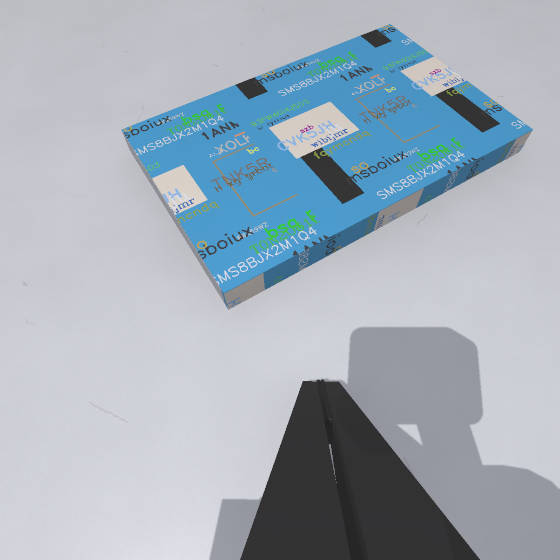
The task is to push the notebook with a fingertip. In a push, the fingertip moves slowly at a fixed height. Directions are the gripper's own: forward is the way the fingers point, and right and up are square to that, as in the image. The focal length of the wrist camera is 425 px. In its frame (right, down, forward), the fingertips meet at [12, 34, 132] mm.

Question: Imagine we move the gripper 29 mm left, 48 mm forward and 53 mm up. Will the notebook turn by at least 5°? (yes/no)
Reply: yes

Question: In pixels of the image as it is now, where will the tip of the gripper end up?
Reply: [239, 210]
